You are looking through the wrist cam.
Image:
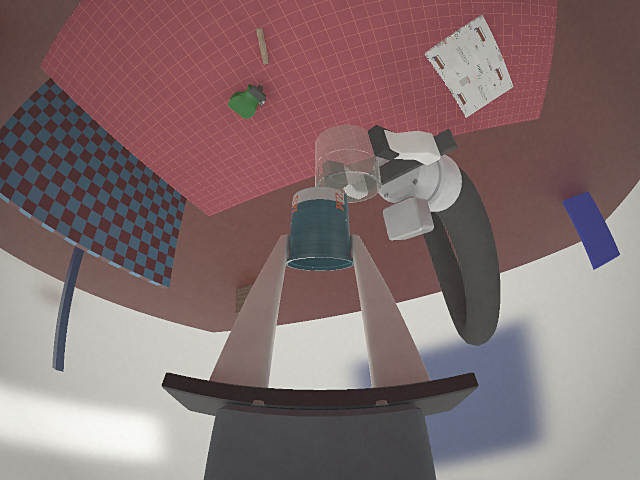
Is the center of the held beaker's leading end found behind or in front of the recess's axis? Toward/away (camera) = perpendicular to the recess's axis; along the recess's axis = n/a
In front
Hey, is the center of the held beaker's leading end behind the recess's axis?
No
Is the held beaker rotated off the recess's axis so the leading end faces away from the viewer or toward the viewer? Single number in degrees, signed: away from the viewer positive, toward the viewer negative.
0
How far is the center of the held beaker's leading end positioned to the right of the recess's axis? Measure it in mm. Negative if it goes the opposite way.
-18.8
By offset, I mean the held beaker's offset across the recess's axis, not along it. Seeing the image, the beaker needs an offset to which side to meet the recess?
The right
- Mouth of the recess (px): x=348, y=189
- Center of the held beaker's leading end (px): x=320, y=200
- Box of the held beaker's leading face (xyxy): [292, 186, 347, 211]
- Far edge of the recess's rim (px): x=347, y=202
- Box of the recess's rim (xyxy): [318, 173, 378, 202]
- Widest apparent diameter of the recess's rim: 61 px
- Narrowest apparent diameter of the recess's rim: 29 px
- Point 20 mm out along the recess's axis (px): x=349, y=215
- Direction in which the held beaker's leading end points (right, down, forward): [0.00, -0.96, 0.29]
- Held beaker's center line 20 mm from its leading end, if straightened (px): x=320, y=230
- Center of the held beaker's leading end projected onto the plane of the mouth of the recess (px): x=320, y=178
